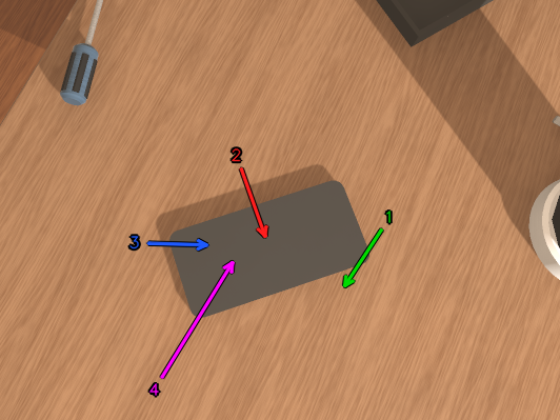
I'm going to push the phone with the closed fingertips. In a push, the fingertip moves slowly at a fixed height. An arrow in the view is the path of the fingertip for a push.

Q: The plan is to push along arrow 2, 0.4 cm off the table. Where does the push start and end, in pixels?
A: From (241, 169) to (265, 235)

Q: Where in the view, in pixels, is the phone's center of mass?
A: (268, 247)

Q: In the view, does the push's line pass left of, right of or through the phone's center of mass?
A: Through it

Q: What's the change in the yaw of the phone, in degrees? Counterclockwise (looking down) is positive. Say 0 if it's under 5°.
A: 0
